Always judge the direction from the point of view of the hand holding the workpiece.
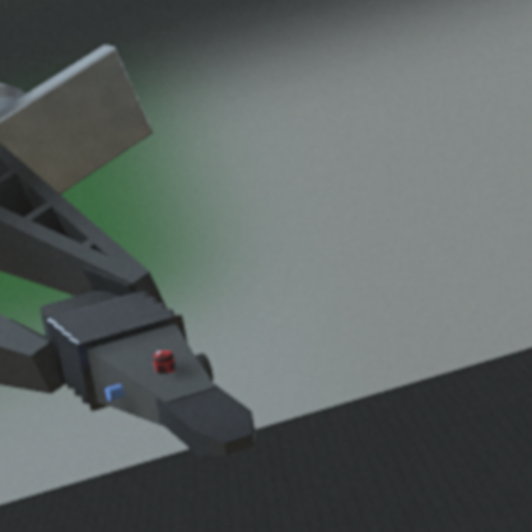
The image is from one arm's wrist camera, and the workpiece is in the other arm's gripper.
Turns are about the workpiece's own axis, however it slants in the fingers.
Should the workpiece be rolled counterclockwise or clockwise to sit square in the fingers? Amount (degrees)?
Clockwise, 16.7 degrees
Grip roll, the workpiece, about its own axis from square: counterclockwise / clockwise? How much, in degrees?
Counterclockwise, 16.7 degrees
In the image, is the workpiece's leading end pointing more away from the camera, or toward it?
Toward
